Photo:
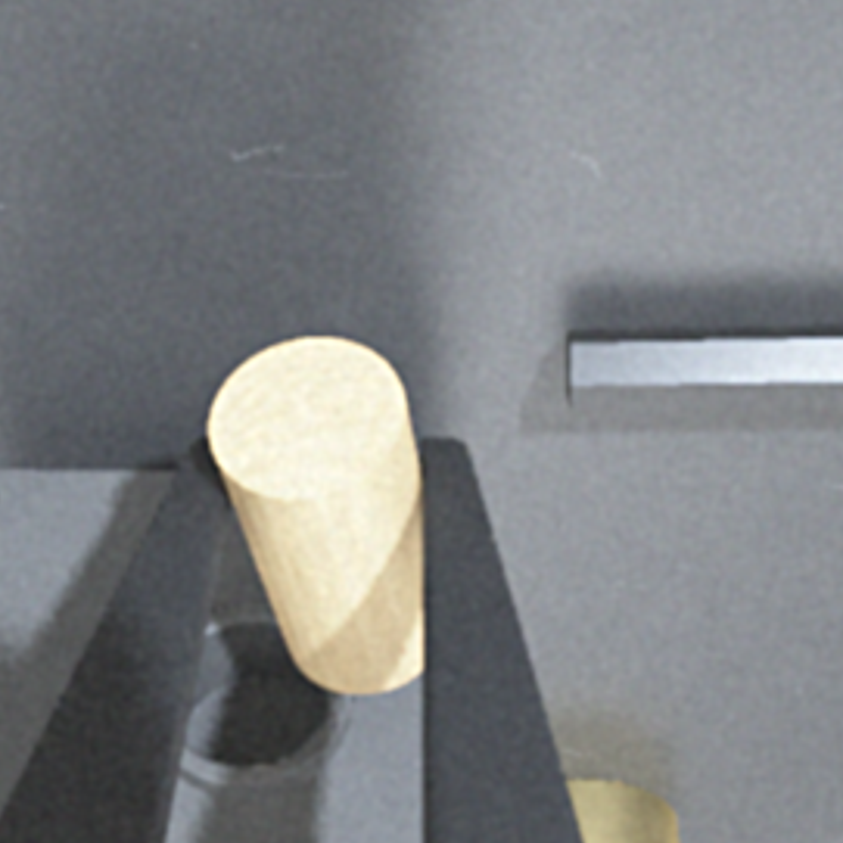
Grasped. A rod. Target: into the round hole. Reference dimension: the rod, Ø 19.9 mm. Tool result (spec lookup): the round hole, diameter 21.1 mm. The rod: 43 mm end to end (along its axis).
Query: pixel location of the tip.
(366, 619)
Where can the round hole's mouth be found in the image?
(249, 688)
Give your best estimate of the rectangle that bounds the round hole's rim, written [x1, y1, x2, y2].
[168, 619, 329, 763]
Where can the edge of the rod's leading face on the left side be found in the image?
(286, 632)
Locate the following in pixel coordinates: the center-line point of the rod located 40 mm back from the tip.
(311, 430)
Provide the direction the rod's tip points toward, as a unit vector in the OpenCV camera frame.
[0.10, 0.62, 0.78]
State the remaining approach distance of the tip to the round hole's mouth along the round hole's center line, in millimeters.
18.4 mm
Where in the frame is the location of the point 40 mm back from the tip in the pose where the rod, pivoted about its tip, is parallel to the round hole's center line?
(361, 416)
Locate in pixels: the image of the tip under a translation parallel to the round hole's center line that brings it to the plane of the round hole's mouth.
(368, 692)
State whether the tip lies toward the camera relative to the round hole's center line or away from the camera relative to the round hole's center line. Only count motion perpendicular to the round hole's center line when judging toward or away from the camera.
toward
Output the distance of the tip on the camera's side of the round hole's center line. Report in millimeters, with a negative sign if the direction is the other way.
2.4
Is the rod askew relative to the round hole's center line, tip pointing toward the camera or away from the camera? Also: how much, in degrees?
away, 1°
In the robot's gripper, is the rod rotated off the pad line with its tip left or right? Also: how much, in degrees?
right, 7°
